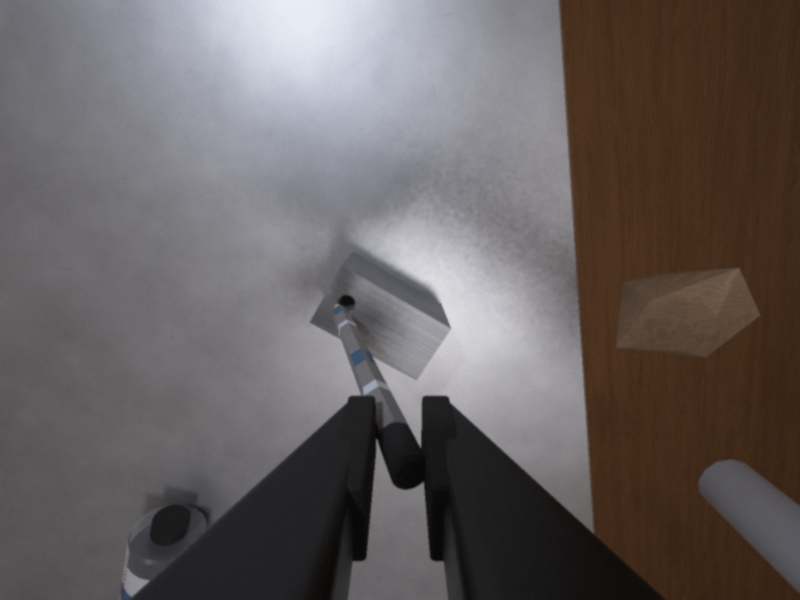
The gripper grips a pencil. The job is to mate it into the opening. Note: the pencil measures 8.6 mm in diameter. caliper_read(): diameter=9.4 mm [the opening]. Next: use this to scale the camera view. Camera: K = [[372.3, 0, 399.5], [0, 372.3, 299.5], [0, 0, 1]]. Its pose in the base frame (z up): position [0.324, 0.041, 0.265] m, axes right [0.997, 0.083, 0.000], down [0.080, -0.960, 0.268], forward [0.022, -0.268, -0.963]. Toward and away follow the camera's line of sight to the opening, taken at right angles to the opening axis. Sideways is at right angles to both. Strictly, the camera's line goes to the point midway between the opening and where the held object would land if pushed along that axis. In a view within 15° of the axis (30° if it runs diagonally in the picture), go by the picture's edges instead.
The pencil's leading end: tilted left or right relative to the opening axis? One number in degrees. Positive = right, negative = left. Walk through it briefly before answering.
Leading end at (336, 303)
50 mm back along its center line: (348, 332)
If it were straight, that would be at (317, 336)
The difference has a component of 26.1 px right
At about 2.31 px/mm, that's 26.1 / 2.31 = 11.3 mm
Its back end leans asin(11.3 / 50) = 13° that way, so its leading end points left
Answer: -13
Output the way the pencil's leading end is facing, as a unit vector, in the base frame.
[-0.27, -0.04, -0.96]
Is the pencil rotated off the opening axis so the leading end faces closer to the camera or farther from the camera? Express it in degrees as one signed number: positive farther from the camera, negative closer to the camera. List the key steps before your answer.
Leading end at (336, 303)
50 mm back along its center line: (348, 332)
If it were straight, that would be at (317, 336)
The difference has a component of 15.9 px closer to the camera
At about 2.14 px/mm, that's 15.9 / 2.14 = 7.4 mm
Its back end leans asin(7.4 / 50) = 9° that way, so its leading end points farther from the camera
Answer: 9
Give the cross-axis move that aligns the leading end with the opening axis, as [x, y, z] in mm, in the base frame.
[5.8, 0.3, 0.0]
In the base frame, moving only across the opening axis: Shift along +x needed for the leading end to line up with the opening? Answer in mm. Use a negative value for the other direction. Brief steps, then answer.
Move right ≈ 5.1 mm, along [0.91, -0.42, 0.00]
Move farther from the camera ≈ -2.6 mm, along [-0.42, -0.91, 0.00]
x: 5.1 × 0.91 + -2.6 × -0.42 = 5.7 mm
Answer: 5.7
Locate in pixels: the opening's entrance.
(346, 303)
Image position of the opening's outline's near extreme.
(350, 296)
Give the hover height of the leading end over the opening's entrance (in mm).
1.4
